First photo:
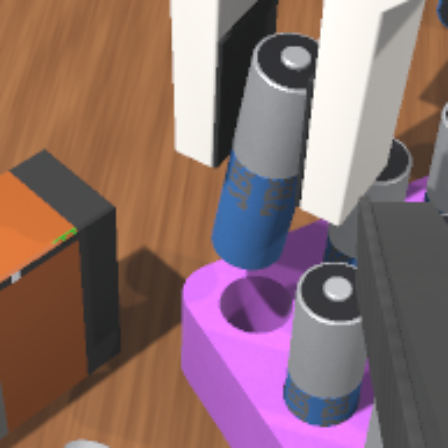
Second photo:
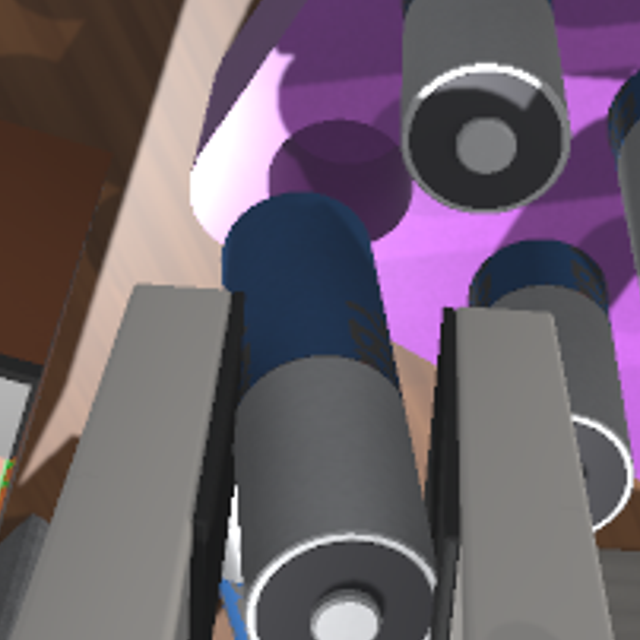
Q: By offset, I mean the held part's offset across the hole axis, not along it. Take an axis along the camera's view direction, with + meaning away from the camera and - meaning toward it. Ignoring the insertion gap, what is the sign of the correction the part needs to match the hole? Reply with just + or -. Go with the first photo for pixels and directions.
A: -
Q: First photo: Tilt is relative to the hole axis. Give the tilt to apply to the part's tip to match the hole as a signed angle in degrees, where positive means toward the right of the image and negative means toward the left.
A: +7°
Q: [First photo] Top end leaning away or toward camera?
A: toward
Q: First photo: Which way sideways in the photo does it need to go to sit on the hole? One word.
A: right
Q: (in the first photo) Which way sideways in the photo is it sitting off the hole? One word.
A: left
